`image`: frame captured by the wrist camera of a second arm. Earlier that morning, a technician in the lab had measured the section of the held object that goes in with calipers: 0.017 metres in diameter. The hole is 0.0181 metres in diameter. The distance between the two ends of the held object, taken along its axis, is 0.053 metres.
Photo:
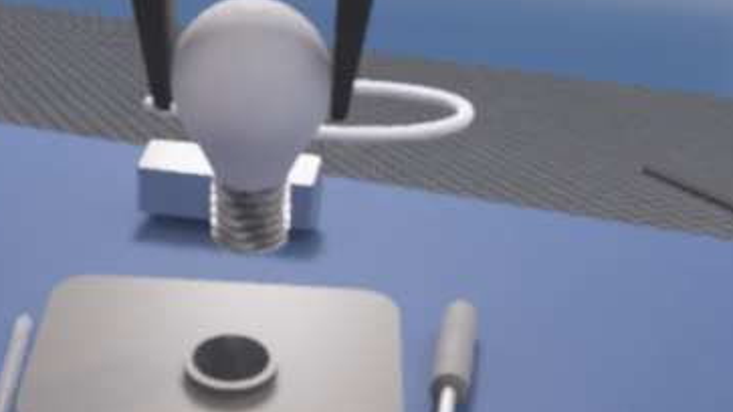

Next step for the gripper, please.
Shift the held object 0.004 m left and 0.009 m toward the camera. Then push it straight in.

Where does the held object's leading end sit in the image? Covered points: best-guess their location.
[250, 236]

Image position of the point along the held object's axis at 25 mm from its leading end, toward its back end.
[251, 135]

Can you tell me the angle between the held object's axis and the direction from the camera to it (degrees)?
58

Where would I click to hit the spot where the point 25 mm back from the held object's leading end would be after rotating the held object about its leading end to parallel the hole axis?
[251, 135]

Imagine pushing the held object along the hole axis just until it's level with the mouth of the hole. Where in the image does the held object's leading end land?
[248, 333]
